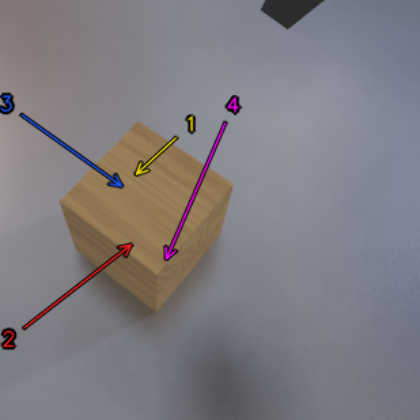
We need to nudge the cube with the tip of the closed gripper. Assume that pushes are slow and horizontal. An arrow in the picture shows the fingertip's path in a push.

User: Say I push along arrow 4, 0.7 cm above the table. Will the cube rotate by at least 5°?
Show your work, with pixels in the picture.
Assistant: The push goes from [225, 122] to [166, 258].
In the picture, it goes mostly down.
The center of mass is at [147, 219]. Projected to the push's height, it's at [148, 234].
The push's line passes right of the center of mass.
Pushing down, right of the center of mass, turns it clockwise.
Answer: Yes
